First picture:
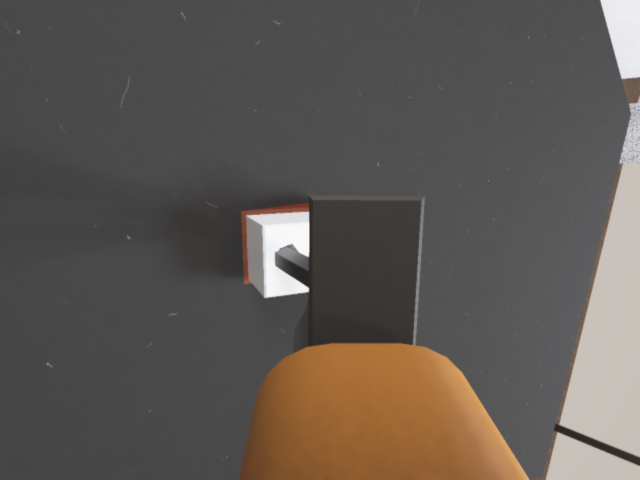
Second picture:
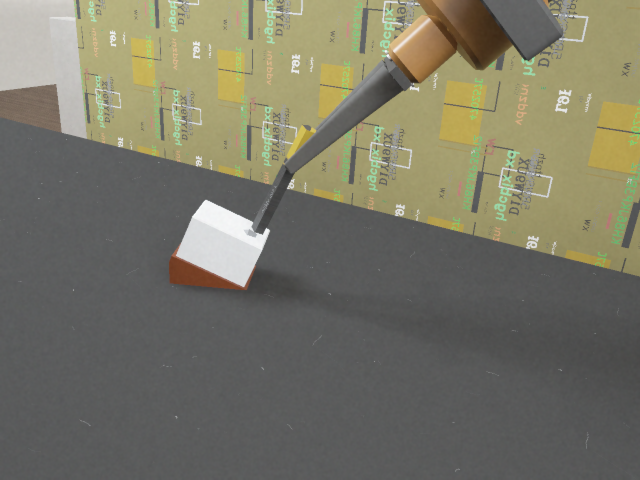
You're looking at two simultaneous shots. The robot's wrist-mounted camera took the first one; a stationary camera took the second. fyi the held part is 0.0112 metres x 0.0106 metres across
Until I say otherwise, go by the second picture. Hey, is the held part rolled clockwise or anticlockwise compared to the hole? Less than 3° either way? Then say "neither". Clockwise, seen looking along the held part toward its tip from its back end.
neither

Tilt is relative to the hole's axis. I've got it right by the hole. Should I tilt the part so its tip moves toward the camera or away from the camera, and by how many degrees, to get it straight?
Tip toward the camera, 4°

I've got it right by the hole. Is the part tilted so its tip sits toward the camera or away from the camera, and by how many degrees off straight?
Tip away from the camera, 4°

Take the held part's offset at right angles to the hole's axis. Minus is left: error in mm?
4 mm

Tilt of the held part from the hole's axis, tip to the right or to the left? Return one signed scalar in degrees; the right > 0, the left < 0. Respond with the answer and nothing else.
-1

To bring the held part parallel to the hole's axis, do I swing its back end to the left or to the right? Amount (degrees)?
left, 1°

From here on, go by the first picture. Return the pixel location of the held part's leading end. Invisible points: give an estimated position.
(283, 258)

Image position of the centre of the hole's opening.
(288, 254)

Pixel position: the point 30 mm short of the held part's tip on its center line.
(304, 269)

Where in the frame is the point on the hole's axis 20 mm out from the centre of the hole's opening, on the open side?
(302, 264)

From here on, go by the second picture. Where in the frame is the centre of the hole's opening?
(250, 233)

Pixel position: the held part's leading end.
(258, 230)

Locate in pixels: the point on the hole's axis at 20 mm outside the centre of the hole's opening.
(261, 211)

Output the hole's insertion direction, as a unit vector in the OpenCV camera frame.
[-0.43, 0.82, 0.38]

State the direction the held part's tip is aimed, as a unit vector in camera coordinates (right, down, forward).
[-0.44, 0.78, 0.44]

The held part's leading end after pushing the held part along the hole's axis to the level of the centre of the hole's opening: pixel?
(255, 235)

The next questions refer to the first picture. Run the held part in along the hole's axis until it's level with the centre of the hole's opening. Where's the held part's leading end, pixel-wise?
(280, 255)
